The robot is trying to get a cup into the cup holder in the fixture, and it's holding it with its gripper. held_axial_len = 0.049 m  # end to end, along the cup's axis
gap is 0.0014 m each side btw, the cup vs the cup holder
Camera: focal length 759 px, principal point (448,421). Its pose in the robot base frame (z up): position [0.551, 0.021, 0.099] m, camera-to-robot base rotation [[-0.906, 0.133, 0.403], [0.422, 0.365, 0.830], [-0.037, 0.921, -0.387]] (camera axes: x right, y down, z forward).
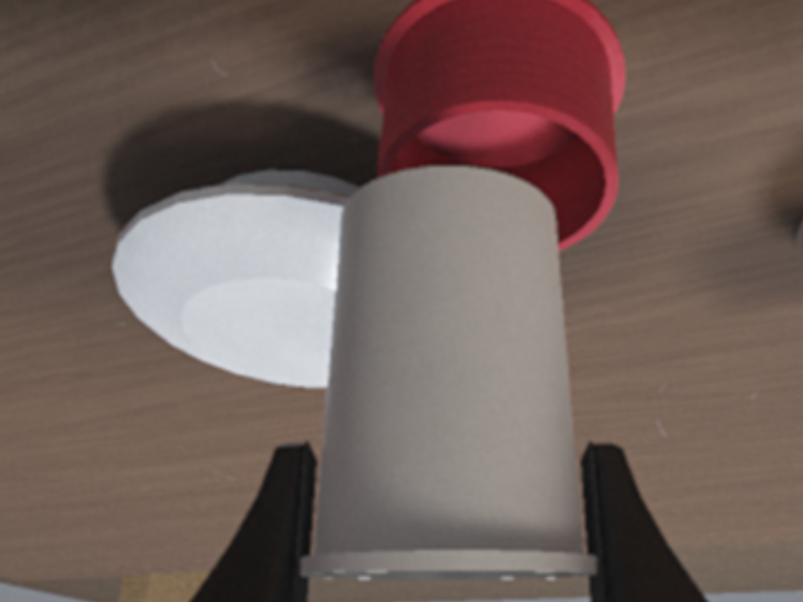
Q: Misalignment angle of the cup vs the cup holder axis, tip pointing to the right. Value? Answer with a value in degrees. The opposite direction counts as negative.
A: -2.2
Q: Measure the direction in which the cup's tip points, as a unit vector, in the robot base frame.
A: [-0.03, -0.17, -0.99]
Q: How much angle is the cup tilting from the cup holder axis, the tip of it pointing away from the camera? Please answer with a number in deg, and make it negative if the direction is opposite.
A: -9.5
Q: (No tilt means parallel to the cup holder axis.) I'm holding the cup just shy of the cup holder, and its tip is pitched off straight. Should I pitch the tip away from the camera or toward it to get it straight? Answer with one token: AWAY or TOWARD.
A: AWAY
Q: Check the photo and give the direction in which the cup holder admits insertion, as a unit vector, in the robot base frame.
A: [0.00, 0.00, -1.00]
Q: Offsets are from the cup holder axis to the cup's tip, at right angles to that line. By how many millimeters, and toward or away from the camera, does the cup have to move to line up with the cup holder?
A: 4.4 mm away from the camera.
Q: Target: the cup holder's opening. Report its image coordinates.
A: (496,193)
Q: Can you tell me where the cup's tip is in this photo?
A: (447,225)
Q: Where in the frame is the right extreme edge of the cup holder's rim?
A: (604,196)
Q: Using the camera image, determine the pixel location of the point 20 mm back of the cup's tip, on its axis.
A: (448,360)
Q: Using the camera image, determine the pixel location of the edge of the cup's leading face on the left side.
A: (341,226)
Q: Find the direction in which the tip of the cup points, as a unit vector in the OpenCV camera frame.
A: [0.00, -0.97, 0.23]
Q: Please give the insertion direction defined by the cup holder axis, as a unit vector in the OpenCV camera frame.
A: [0.04, -0.92, 0.39]
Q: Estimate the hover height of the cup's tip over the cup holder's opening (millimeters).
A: 9.5
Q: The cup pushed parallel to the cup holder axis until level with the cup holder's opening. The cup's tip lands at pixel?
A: (450,172)
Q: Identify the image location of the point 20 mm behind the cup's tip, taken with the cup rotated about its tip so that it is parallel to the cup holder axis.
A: (442,350)
